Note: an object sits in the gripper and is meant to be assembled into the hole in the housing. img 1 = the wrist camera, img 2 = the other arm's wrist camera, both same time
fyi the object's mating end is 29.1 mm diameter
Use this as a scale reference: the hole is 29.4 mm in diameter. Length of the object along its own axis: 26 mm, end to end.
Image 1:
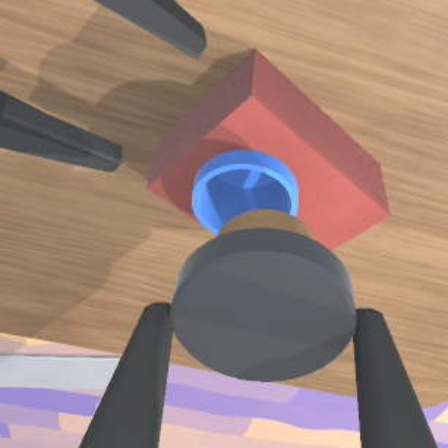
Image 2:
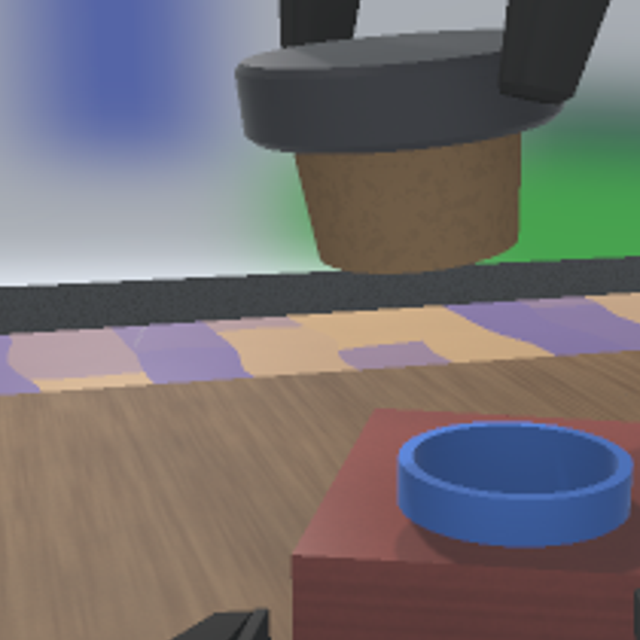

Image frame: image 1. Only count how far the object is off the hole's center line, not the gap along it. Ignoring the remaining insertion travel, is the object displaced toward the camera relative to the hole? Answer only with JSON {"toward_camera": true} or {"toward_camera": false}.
{"toward_camera": true}
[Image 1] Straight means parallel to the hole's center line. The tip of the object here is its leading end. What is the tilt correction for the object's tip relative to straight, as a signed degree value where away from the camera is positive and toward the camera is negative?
-9°
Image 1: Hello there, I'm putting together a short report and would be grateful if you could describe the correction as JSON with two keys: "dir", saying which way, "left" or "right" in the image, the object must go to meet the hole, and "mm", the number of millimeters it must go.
{"dir": "left", "mm": 7}
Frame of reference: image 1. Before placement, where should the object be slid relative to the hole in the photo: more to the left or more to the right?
It should be slid more to the left.
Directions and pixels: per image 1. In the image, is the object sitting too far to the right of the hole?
Yes
